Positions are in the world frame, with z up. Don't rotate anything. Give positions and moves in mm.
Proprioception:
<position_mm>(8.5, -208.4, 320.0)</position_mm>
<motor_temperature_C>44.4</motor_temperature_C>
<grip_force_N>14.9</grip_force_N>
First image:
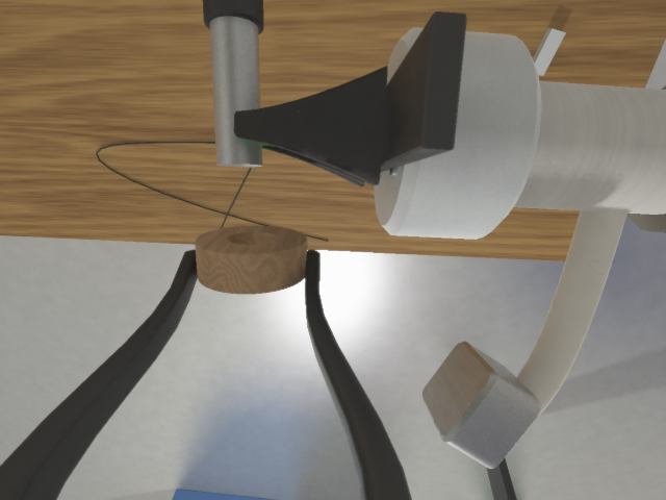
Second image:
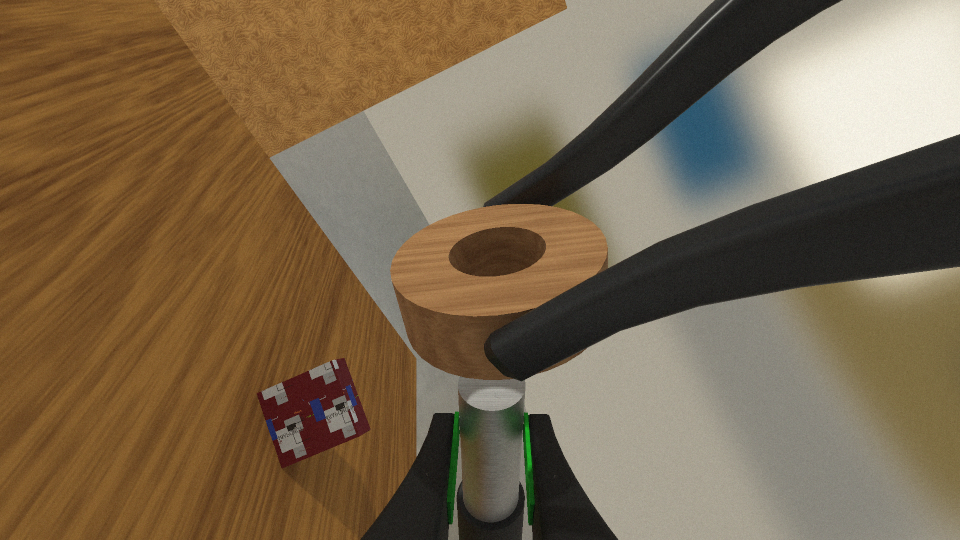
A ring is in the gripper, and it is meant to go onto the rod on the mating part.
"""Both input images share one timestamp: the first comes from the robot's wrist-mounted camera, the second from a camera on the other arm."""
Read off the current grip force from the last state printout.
14.9 N
